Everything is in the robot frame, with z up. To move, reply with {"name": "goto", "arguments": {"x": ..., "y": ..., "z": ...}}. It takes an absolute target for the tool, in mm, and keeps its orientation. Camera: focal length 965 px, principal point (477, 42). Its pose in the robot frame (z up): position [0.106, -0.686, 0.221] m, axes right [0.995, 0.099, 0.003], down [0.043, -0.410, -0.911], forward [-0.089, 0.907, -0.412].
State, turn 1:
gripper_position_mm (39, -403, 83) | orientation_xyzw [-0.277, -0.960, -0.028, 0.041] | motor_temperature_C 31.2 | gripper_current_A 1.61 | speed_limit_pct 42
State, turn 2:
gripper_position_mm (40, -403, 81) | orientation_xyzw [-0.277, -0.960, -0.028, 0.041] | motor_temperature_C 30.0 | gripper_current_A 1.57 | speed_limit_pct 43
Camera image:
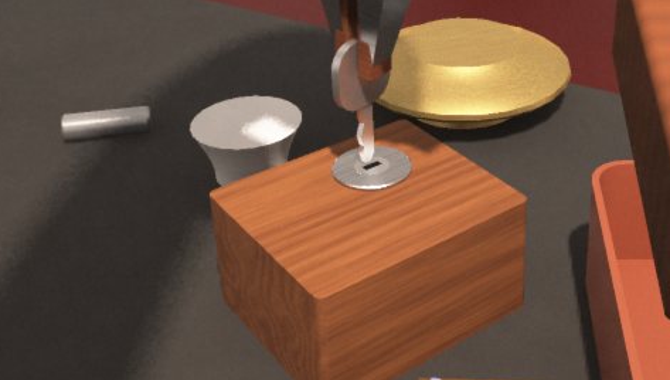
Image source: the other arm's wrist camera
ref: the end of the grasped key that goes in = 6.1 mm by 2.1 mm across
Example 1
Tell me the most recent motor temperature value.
30.0 C
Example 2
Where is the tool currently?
(40, -403, 81)
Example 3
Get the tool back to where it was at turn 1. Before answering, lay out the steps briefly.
Now at (40, -403, 81)
Move by (-1, 0, 2)
x: 40 - 1 = 39
y: -403 + 0 = -403
z: 81 + 2 = 83
So: {"name": "goto", "arguments": {"x": 39, "y": -403, "z": 83}}
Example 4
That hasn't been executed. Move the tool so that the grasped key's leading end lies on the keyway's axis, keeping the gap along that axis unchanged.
{"name": "goto", "arguments": {"x": 42, "y": -404, "z": 81}}
